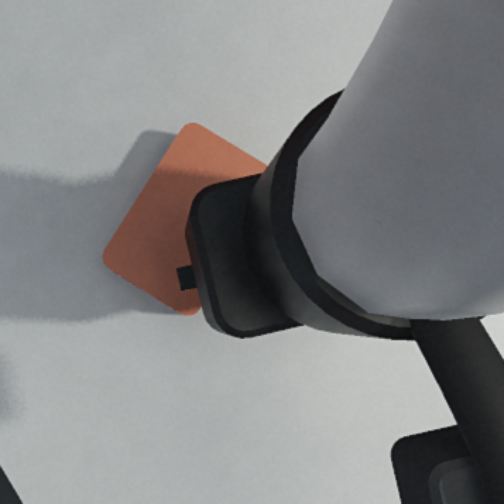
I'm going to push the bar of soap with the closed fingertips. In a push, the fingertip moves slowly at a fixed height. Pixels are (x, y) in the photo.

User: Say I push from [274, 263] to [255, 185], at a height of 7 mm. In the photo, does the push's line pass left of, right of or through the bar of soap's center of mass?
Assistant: Right of it

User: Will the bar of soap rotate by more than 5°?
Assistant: Yes.
